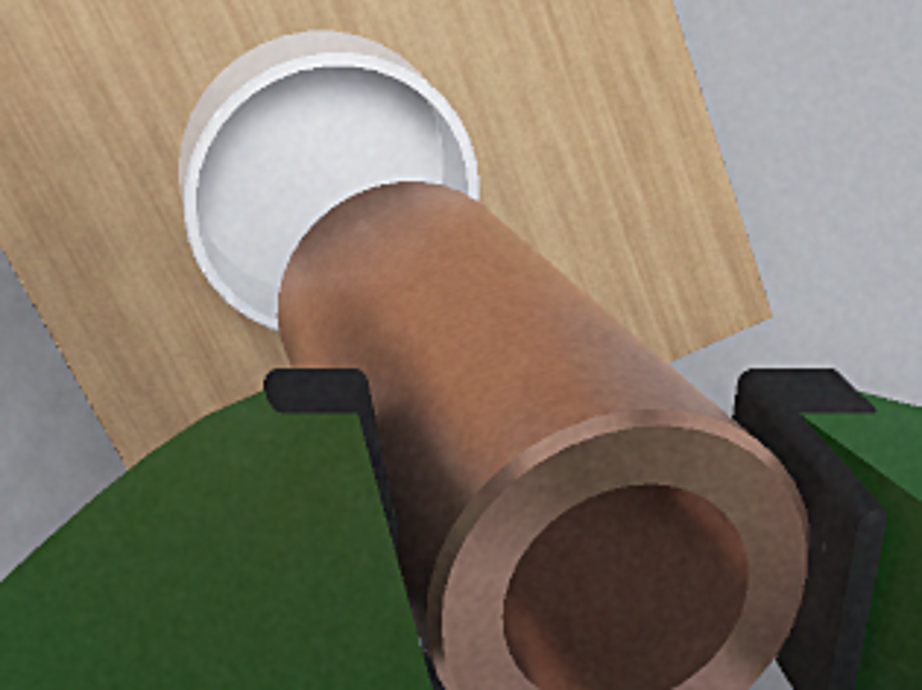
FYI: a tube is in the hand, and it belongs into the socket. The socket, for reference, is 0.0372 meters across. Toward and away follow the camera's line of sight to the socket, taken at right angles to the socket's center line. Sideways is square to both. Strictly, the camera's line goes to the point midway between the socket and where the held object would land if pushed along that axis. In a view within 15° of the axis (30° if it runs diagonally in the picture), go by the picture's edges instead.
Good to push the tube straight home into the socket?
Not yet. Tilt the tube's rear end 4 degrees left, pivoting on its tip. Move the tube 2 mm left and 10 mm towards the camera. Then guide it straight in.
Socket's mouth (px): (332, 202)
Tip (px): (401, 304)
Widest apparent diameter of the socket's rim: 276 px
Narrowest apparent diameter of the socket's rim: 258 px
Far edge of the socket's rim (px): (389, 313)
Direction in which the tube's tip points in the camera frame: [-0.15, -0.35, 0.93]
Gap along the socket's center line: 18 mm
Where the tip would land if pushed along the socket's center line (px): (376, 257)
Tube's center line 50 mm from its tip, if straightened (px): (507, 504)
